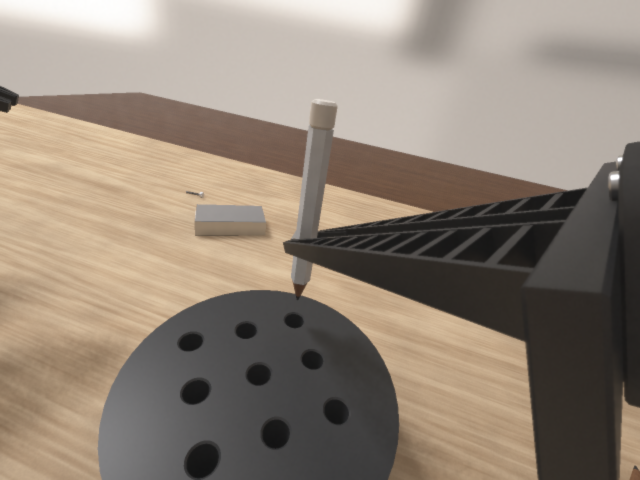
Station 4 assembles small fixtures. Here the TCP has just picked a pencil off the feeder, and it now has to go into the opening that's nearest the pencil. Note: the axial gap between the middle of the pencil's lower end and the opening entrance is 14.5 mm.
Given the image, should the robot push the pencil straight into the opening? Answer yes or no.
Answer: Yes. It's lined up and straight, so guide it straight in.
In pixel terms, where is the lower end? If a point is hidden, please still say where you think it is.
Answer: (297, 299)
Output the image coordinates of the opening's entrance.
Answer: (294, 319)
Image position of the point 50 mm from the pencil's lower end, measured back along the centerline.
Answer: (309, 211)
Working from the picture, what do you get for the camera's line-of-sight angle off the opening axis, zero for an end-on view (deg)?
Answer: 45°
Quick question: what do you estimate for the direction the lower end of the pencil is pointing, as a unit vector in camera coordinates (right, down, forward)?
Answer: [-0.14, 0.86, 0.49]
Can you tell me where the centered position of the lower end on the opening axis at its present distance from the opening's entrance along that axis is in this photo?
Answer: (297, 299)
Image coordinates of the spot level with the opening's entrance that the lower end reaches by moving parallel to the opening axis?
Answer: (294, 319)
